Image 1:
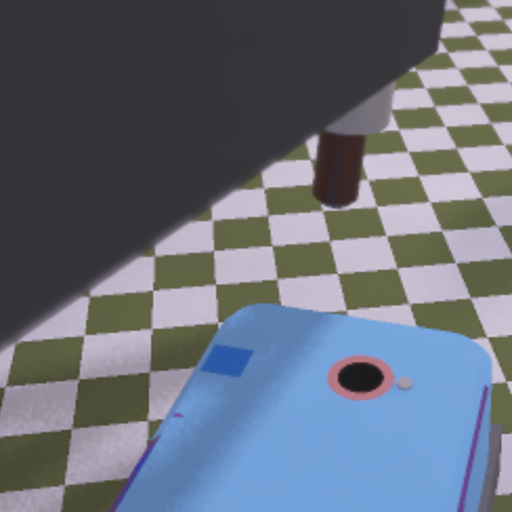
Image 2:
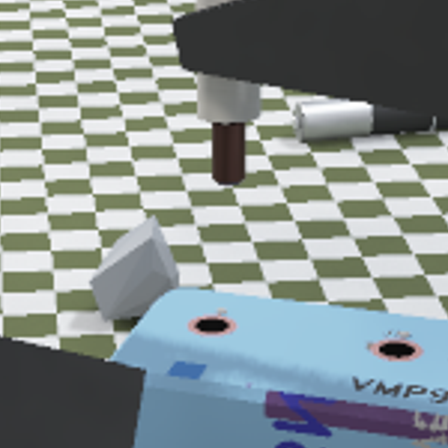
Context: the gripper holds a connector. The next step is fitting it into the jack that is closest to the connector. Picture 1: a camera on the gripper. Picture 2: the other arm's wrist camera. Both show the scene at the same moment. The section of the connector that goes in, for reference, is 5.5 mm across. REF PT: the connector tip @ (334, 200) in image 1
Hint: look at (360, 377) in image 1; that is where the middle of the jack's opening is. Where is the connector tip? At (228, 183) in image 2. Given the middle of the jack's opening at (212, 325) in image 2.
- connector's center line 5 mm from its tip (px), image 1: (339, 161)
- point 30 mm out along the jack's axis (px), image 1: (360, 168)
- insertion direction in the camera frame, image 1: [0.00, 0.94, 0.34]
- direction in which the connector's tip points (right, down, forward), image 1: [-0.12, 0.94, 0.32]
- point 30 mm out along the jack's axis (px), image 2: (214, 160)
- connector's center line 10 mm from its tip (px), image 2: (228, 122)
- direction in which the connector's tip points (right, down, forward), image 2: [0.05, 0.93, 0.35]
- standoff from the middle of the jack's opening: 27 mm
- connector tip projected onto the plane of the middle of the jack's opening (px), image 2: (226, 333)
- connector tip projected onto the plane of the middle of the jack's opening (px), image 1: (336, 391)
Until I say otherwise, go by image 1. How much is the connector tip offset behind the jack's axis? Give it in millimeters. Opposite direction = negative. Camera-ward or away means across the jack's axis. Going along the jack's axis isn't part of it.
-3
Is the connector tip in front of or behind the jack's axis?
in front
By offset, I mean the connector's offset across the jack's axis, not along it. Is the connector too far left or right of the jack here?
left
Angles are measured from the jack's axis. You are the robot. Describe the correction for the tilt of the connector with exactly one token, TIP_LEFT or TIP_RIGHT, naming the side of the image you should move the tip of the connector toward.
TIP_RIGHT
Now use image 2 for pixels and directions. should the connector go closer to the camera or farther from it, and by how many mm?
farther from the camera, 3 mm
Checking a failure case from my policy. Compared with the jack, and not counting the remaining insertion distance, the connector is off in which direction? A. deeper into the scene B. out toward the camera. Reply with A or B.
B
